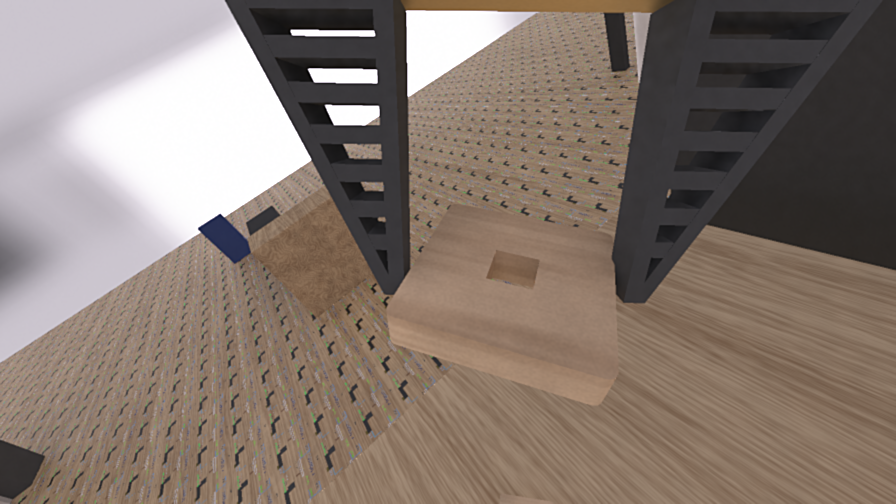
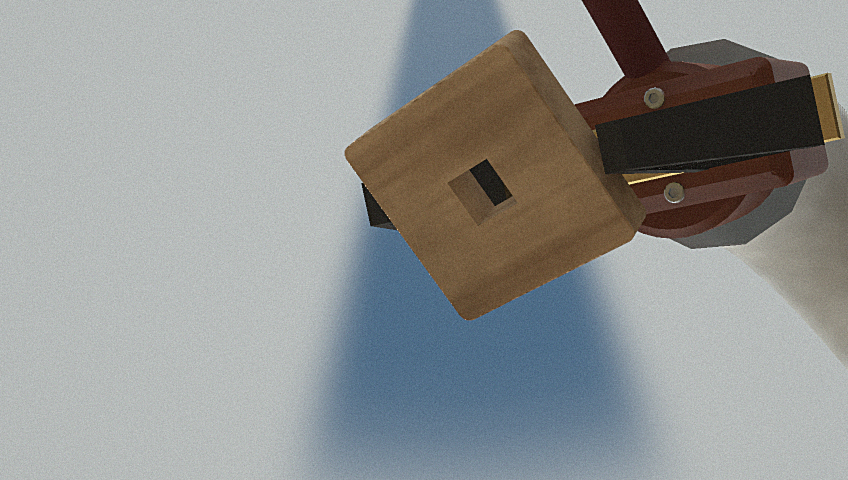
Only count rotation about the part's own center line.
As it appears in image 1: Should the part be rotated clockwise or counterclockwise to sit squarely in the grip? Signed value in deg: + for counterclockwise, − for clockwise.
16
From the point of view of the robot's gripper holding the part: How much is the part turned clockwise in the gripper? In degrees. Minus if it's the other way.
16
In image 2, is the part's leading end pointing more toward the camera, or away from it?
toward
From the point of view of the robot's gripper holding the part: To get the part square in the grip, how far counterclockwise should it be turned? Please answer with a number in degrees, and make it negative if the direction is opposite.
16
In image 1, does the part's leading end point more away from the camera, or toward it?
away
